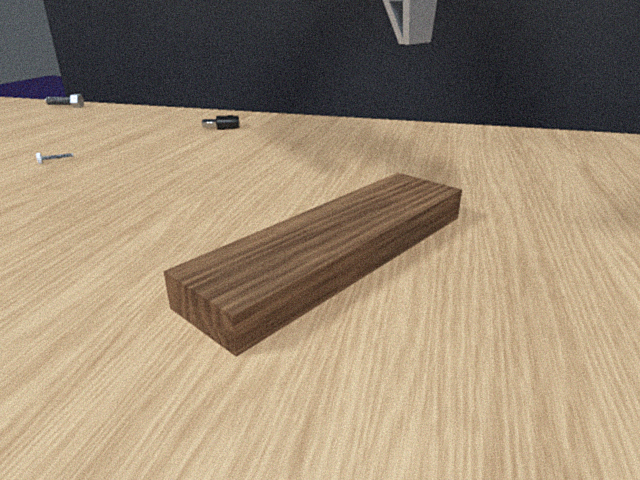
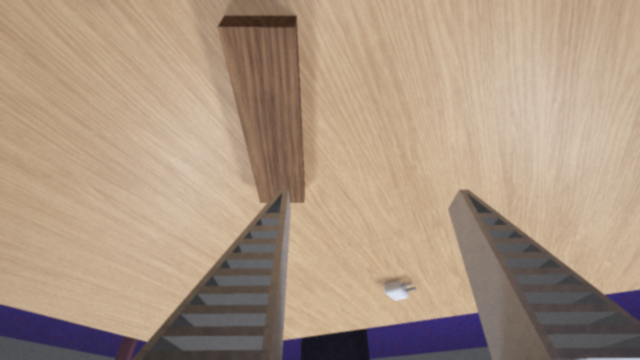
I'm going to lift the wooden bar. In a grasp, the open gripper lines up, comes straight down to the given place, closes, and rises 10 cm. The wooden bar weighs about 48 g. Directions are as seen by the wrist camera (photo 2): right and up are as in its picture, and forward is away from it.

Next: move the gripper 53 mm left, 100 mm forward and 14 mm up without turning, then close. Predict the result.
It's held firmly, and lifts cleanly.

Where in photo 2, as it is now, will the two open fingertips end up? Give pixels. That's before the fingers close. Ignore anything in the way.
(236, 173) and (328, 173)

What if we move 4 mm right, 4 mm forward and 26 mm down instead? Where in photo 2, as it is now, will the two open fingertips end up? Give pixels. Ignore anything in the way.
(299, 254) and (458, 254)

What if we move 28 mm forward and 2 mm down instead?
(295, 199) and (429, 198)

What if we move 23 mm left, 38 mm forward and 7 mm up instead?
(256, 182) and (382, 182)

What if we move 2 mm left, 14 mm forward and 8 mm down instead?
(289, 214) and (436, 214)

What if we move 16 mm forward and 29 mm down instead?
(293, 255) and (438, 255)

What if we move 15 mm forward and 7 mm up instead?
(292, 182) and (439, 182)

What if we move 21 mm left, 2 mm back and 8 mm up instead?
(240, 181) and (407, 181)

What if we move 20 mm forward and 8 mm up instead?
(293, 182) and (435, 182)
